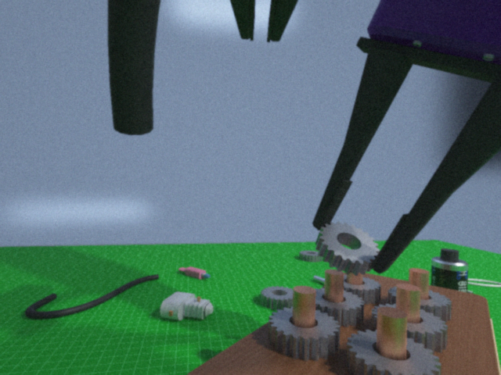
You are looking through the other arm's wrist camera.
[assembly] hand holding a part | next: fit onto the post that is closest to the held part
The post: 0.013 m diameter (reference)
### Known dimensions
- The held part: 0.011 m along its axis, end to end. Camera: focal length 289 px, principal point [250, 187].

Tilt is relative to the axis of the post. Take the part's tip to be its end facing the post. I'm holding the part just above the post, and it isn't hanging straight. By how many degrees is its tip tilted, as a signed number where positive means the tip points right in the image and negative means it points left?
-16.0°

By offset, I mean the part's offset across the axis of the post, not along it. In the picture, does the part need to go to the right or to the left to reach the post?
It needs to go to the left.

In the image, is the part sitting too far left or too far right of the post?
Right

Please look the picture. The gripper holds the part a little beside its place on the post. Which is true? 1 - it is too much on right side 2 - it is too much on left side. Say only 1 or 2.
1

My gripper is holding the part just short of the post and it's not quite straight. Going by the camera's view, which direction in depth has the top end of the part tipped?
Toward the camera

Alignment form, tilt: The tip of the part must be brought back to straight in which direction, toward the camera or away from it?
The tip must be brought back 28.8° toward the camera.

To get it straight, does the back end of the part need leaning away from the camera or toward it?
Away from the camera
